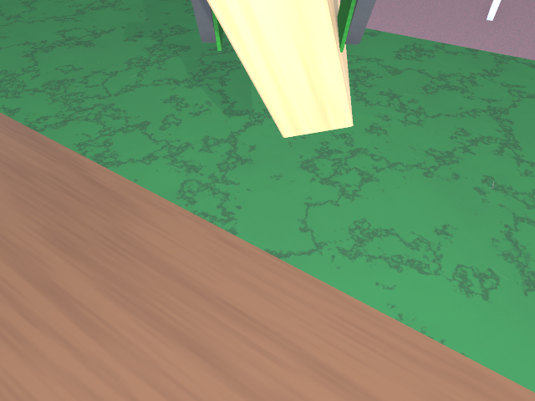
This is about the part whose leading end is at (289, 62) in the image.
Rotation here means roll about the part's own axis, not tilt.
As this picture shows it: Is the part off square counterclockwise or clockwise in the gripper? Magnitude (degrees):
19° counterclockwise
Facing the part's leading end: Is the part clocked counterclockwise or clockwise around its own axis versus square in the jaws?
counterclockwise
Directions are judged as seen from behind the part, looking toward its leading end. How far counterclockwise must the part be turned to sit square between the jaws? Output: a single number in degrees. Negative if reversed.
+19
